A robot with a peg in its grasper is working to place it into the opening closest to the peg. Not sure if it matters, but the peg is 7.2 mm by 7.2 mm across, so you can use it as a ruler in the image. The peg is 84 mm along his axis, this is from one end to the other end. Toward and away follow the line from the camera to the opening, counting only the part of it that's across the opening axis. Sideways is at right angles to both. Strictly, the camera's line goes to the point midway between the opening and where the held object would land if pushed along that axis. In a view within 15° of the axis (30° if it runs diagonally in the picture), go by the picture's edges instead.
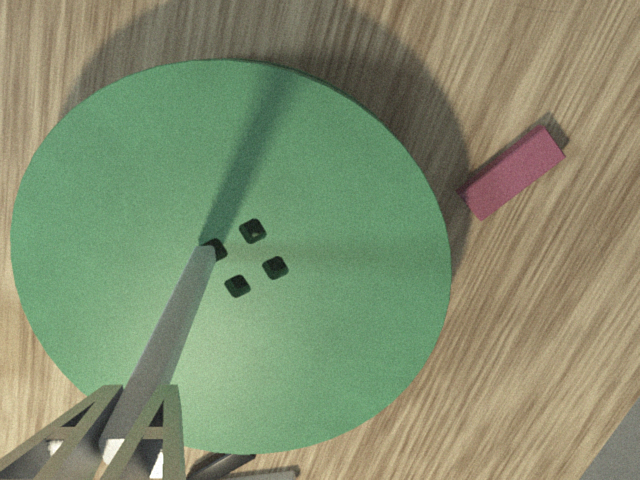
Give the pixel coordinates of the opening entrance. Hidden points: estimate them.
(213, 250)
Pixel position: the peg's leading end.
(205, 254)
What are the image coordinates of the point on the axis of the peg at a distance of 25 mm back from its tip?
(189, 291)
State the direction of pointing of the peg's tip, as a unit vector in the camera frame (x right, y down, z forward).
[-0.04, -0.43, 0.90]
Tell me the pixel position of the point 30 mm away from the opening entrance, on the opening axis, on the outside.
(192, 290)
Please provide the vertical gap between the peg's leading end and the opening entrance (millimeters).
2.4
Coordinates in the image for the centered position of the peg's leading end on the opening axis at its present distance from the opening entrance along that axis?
(212, 253)
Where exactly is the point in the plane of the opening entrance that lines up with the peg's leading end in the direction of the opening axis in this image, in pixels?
(206, 252)
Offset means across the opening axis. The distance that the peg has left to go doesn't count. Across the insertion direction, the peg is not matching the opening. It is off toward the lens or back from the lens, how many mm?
Back from the lens, 1.8 mm.
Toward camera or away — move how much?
1.8 mm toward the camera.
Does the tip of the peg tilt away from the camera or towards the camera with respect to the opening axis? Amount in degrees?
1° towards
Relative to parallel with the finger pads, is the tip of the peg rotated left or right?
Left
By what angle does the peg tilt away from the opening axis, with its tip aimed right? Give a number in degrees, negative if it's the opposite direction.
-3
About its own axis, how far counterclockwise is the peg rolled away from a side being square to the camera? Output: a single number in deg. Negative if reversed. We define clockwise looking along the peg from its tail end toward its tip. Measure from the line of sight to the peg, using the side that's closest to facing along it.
27
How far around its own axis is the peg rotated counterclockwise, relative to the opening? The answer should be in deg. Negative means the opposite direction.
-27
